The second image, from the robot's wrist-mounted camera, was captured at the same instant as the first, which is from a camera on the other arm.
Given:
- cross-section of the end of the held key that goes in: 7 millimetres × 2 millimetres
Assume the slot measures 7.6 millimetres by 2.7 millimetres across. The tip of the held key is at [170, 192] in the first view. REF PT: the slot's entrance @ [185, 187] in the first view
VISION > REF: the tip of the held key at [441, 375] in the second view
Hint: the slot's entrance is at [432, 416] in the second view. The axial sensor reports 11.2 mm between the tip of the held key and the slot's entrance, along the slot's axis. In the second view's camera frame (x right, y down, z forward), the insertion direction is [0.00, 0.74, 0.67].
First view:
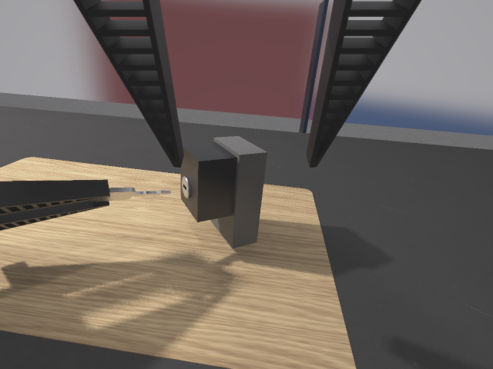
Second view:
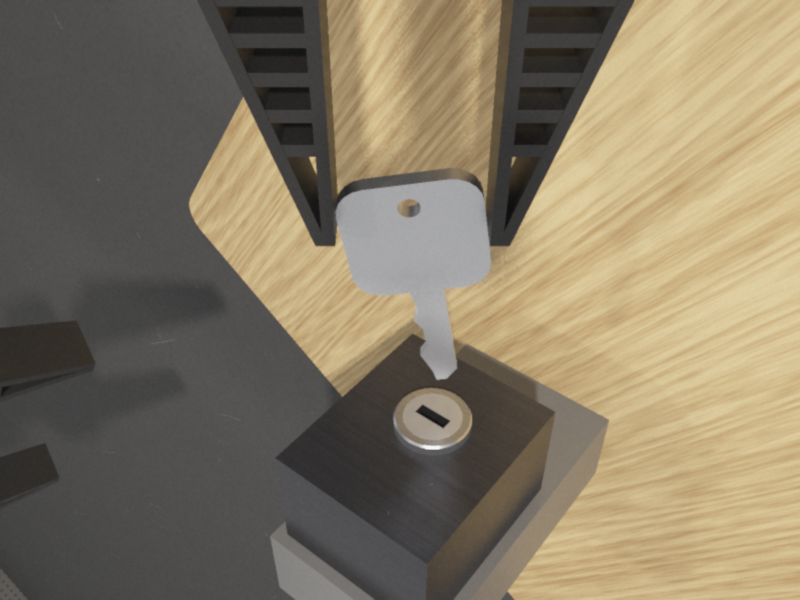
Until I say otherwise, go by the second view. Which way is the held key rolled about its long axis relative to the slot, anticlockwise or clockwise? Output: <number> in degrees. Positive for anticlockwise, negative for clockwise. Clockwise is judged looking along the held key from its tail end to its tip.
38.2
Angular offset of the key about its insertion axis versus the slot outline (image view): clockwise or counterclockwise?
counterclockwise
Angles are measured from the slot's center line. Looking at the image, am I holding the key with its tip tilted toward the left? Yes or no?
No
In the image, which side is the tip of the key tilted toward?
Right
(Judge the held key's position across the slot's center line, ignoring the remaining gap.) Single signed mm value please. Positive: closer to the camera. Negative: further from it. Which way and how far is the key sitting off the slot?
-2
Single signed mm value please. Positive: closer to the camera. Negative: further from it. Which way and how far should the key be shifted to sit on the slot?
2
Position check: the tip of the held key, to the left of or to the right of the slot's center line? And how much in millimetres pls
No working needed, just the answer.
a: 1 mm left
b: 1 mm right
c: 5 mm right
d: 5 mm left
b
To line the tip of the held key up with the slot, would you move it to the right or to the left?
left
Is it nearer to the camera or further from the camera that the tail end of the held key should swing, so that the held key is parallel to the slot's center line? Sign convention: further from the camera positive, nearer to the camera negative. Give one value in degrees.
4.6
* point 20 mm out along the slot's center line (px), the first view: [158, 191]
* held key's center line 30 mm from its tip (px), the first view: [128, 194]
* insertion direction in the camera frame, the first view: [0.88, -0.13, 0.45]
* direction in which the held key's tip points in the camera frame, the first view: [0.82, -0.03, 0.57]
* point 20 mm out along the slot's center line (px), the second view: [435, 351]
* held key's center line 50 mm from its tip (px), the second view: [406, 189]
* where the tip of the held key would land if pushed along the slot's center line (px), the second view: [439, 410]
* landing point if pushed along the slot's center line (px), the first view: [184, 190]
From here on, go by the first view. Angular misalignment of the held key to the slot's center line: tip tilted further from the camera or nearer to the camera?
further
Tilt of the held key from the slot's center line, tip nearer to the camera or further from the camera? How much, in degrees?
further, 7.8°
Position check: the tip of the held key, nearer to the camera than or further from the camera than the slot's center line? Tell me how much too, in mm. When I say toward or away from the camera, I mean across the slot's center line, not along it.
further, 1 mm
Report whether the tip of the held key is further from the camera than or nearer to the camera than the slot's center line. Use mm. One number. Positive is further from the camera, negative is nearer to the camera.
1
